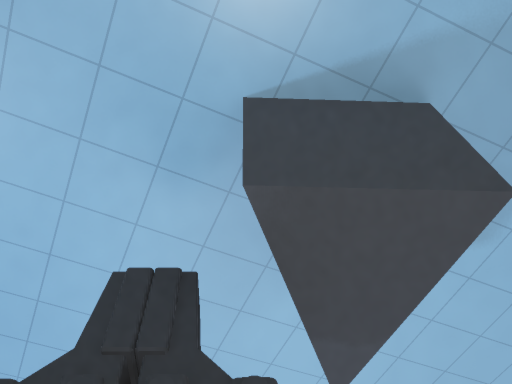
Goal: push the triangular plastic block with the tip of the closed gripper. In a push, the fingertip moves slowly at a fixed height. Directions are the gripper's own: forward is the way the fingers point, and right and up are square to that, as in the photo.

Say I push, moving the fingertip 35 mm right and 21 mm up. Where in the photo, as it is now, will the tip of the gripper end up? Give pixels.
(317, 216)

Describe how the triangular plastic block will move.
It slides, and turns clockwise by about 25° (seen from above).
